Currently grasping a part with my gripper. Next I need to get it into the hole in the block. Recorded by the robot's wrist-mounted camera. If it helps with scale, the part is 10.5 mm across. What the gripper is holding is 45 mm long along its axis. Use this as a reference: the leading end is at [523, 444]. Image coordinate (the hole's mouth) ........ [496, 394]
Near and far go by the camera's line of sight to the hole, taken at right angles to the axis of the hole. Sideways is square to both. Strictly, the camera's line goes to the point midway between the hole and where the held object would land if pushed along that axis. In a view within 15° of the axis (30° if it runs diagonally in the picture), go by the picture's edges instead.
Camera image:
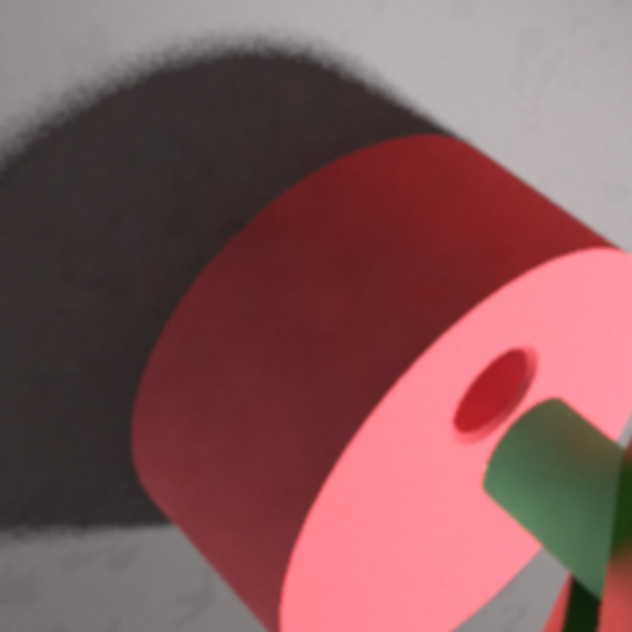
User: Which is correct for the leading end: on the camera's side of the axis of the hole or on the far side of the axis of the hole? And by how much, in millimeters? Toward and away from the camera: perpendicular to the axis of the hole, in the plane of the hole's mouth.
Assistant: Camera's side, 34 mm

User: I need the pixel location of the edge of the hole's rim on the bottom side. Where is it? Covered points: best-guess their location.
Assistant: [462, 436]

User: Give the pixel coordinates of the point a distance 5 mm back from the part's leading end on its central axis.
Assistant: [562, 478]

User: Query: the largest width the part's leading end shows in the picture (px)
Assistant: 120 px

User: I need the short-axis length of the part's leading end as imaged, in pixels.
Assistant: 48 px

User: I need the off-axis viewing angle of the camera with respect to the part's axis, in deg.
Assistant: 65°

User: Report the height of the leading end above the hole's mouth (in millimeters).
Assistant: 23 mm

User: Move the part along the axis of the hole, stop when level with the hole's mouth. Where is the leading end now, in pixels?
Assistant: [363, 306]

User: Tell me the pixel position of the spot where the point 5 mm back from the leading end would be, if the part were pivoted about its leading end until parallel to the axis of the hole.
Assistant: [562, 478]
